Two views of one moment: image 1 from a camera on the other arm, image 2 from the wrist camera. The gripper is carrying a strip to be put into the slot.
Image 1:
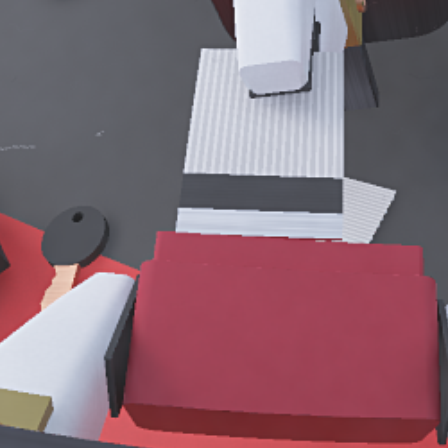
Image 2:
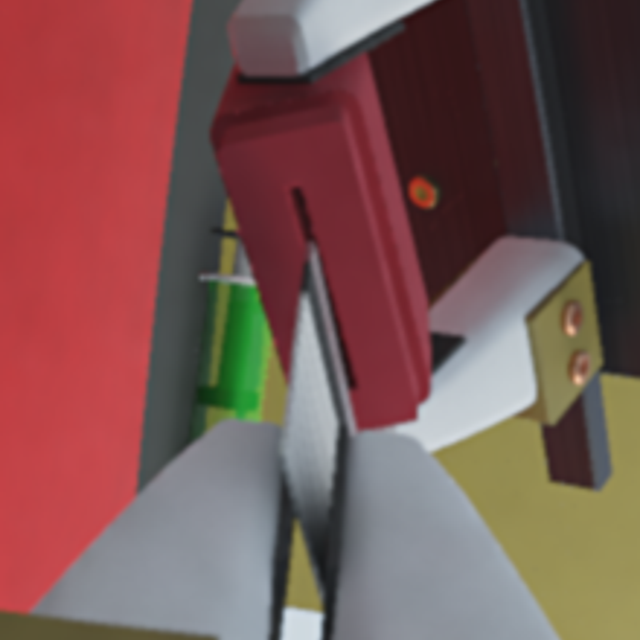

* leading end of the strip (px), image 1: [258, 237]
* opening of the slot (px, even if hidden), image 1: [288, 259]
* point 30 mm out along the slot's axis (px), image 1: [296, 89]
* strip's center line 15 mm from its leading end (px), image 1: [264, 148]
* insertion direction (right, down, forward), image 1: [-0.03, 0.83, -0.55]
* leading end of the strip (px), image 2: [333, 344]
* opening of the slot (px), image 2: [323, 292]
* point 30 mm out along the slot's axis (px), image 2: [305, 471]
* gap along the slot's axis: 3 mm
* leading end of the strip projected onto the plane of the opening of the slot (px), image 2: [334, 328]
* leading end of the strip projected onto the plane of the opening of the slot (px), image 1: [257, 257]
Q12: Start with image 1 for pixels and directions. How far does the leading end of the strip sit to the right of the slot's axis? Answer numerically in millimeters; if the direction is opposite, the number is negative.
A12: -4
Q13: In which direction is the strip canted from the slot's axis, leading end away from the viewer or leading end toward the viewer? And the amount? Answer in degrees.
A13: 0°
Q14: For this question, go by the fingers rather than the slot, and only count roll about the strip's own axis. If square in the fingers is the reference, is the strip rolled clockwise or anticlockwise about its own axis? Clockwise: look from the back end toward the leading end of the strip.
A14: anticlockwise
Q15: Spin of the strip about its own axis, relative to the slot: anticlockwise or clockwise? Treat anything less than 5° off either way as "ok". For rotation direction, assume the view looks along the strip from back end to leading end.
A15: ok
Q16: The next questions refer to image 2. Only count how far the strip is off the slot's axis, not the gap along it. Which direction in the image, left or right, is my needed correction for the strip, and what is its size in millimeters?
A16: Left, 1 mm
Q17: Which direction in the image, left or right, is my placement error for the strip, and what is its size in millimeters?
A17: Right, 1 mm
